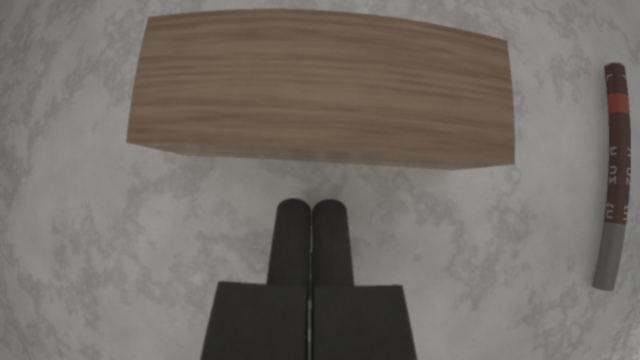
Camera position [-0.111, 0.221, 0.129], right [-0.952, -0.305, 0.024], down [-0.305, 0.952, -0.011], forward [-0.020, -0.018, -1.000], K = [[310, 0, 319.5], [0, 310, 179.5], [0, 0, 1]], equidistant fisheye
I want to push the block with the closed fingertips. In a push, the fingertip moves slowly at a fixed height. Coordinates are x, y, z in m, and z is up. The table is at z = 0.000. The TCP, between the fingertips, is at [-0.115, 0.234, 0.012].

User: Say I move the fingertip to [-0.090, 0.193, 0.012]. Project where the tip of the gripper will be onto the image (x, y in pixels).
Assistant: [283, 98]

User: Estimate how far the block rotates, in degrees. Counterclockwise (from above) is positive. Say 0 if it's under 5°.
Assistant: -21

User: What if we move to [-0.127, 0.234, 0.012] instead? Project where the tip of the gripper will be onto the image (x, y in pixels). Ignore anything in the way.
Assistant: [341, 229]
